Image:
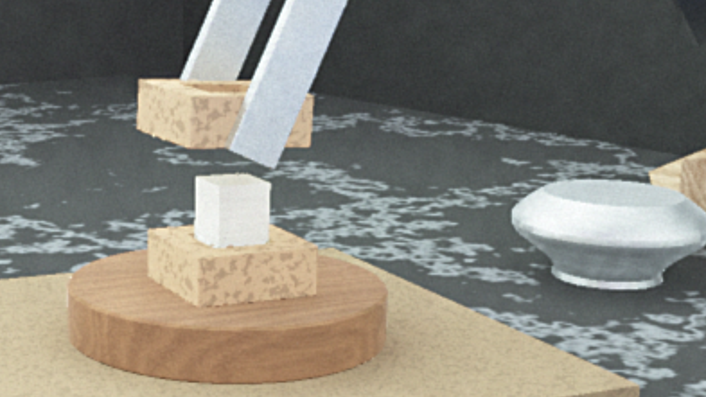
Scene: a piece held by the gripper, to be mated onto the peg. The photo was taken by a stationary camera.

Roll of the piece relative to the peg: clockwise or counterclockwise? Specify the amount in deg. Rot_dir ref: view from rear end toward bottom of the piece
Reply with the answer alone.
1 deg counterclockwise
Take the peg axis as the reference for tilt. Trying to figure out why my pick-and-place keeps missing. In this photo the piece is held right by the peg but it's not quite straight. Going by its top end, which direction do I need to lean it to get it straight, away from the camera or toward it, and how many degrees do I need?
Toward the camera, 2°
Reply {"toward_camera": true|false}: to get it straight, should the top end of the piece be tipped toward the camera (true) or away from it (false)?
{"toward_camera": true}
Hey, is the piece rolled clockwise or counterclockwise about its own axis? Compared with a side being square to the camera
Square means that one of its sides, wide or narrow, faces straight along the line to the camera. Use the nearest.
counterclockwise
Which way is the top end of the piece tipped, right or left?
It's tipped right.
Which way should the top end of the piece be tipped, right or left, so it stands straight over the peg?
It should be tipped left.
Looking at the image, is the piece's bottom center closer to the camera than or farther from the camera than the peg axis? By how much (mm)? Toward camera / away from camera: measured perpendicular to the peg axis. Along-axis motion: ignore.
Hard to tell from this view: somewhere between 8.0 mm closer and 6.0 mm farther. A closer look or another angle would help.
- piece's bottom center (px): [222, 137]
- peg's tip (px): [232, 179]
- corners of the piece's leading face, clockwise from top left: [135, 128], [250, 127], [312, 147], [189, 149]
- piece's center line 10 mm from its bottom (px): [223, 109]
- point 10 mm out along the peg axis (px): [233, 152]
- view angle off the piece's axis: 82 deg
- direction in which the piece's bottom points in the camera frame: [-0.05, 0.98, 0.20]
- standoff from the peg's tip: 15.3 mm
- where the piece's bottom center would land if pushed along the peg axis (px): [221, 180]
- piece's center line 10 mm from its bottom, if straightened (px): [222, 109]
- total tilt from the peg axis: 3 deg
